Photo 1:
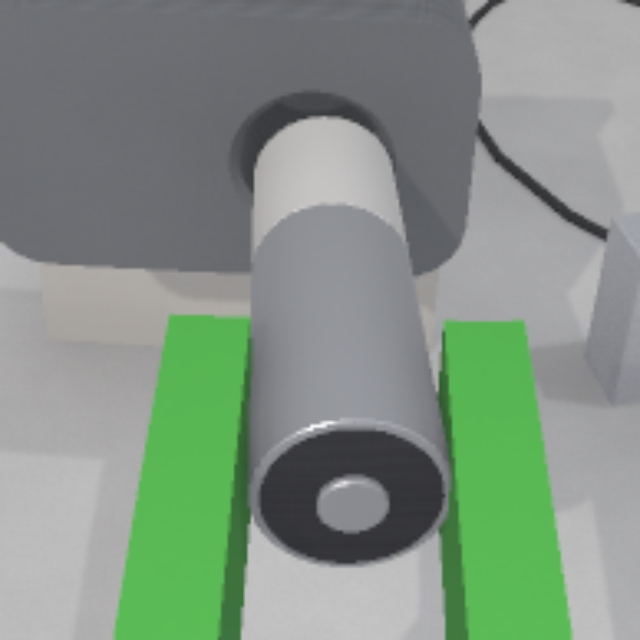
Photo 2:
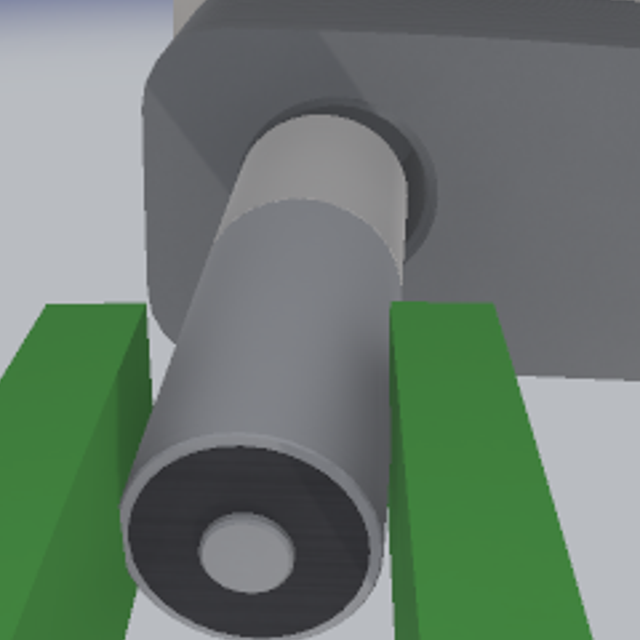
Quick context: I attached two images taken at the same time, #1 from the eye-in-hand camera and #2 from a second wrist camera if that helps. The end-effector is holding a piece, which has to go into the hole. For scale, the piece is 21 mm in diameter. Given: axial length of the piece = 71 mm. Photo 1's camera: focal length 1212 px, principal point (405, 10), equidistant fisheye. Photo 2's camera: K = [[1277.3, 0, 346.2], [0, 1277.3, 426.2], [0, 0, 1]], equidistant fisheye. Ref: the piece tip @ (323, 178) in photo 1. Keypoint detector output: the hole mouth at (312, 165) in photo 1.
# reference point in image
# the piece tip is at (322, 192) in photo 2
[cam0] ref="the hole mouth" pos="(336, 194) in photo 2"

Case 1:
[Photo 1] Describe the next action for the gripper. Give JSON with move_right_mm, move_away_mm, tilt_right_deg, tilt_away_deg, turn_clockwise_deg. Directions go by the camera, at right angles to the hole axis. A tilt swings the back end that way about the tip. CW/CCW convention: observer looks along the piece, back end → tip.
{"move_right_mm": -1.7, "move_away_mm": -1.0, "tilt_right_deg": -2, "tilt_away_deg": 4, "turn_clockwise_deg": 0}
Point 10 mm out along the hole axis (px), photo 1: (312, 201)
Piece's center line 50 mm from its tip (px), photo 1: (341, 382)
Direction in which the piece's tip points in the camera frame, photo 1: [-0.10, -0.34, 0.93]
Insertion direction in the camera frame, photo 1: [-0.06, -0.41, 0.91]
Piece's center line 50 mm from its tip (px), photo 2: (276, 409)
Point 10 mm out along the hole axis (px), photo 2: (333, 221)
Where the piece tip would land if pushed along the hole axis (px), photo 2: (323, 187)
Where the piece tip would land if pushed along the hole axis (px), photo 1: (323, 170)

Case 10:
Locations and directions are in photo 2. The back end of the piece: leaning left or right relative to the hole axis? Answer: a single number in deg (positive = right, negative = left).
-1.6

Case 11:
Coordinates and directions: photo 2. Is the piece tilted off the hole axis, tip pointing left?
No

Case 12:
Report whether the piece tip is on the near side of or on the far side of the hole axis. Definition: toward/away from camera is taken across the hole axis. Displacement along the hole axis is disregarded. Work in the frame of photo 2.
Near side

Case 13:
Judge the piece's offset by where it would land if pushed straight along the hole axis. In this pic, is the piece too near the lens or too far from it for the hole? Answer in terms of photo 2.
Too near
